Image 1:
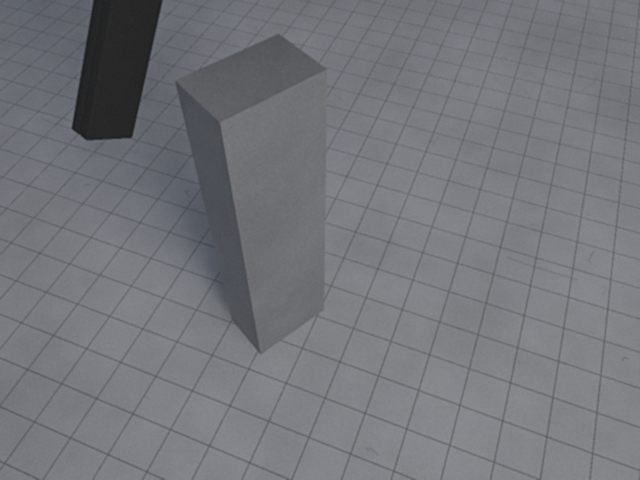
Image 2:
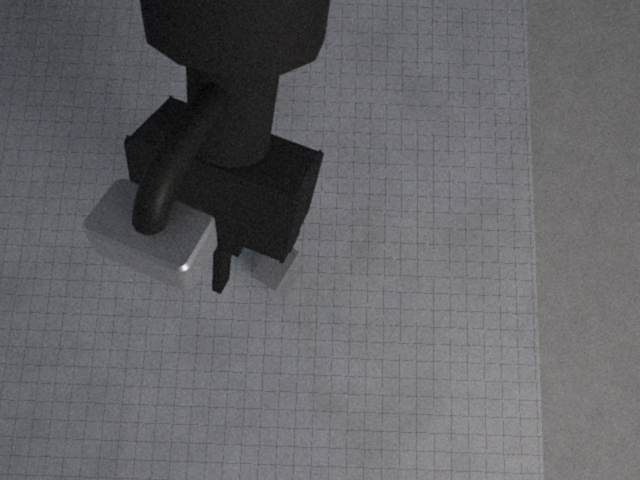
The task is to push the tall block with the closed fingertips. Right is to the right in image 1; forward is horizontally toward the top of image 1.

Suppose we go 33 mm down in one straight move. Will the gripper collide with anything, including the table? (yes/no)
no
